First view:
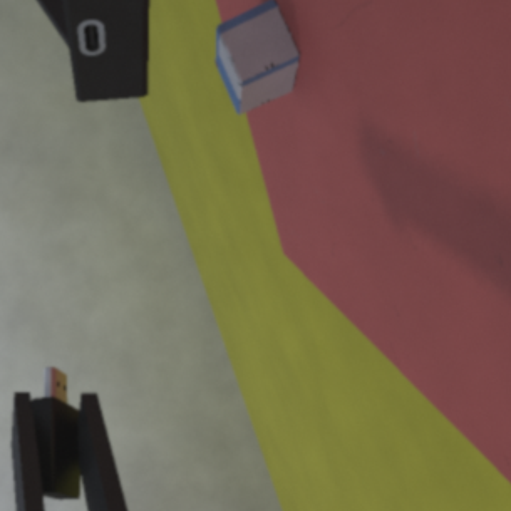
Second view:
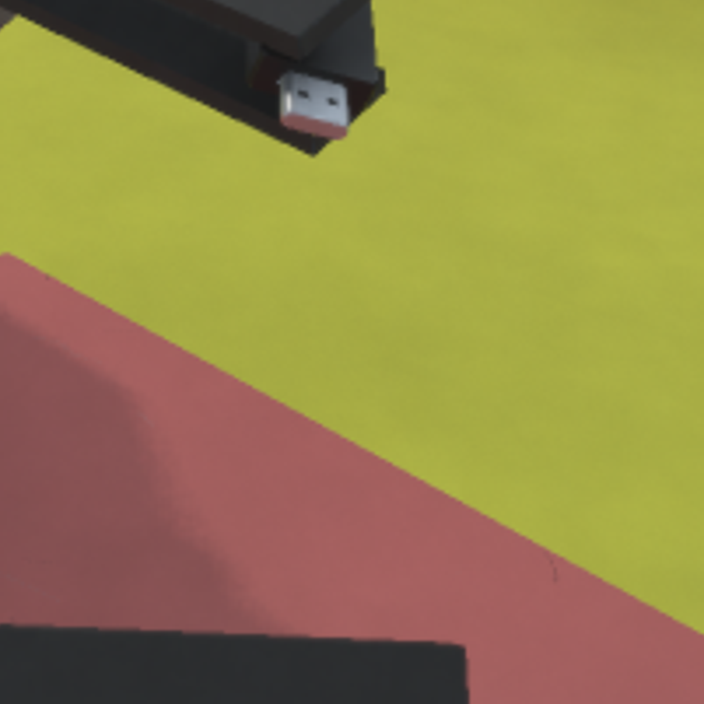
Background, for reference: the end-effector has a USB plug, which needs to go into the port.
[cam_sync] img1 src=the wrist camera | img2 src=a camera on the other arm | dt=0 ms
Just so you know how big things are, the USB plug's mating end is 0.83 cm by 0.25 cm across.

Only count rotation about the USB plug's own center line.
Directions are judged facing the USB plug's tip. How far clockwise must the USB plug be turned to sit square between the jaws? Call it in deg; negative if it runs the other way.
-29
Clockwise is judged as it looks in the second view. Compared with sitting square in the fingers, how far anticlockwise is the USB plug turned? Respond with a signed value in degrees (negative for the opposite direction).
-29
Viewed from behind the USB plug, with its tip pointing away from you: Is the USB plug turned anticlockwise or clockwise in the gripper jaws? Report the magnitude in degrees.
anticlockwise, 29°
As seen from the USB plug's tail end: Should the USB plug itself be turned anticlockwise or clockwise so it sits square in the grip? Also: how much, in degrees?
clockwise, 29°
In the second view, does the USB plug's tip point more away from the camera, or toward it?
toward
